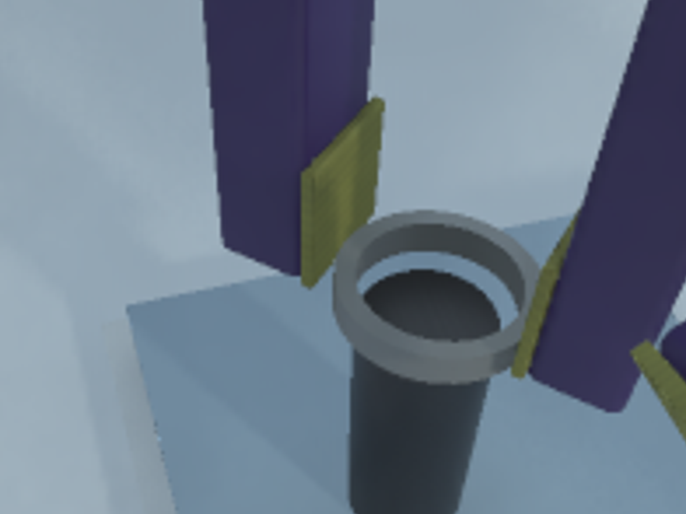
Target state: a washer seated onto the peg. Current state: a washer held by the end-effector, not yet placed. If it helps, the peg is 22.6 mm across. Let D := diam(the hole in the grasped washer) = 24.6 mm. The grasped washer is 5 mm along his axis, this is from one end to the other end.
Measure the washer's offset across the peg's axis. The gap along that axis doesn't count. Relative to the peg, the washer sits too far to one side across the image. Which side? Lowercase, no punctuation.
right
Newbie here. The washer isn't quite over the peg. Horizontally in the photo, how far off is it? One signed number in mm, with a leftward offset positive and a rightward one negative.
-0.9 mm
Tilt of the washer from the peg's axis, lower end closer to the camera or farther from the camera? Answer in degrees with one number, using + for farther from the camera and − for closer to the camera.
-5
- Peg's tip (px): (427, 324)
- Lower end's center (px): (435, 307)
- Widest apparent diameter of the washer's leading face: 208 px
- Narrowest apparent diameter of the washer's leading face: 143 px
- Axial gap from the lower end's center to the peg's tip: 0.0037 m
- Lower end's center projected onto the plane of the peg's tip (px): (433, 324)
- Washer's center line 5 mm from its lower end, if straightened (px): (439, 283)
